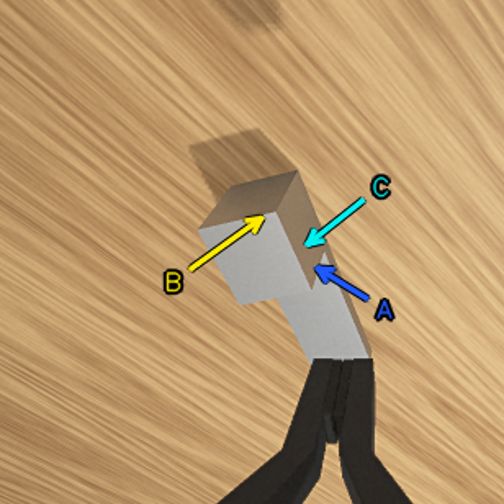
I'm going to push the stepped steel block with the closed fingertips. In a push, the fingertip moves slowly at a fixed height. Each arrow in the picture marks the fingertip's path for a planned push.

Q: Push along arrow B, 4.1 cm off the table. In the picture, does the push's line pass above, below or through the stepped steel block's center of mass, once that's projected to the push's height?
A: Above it

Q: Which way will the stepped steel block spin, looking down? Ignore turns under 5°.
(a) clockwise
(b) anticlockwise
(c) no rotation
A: a
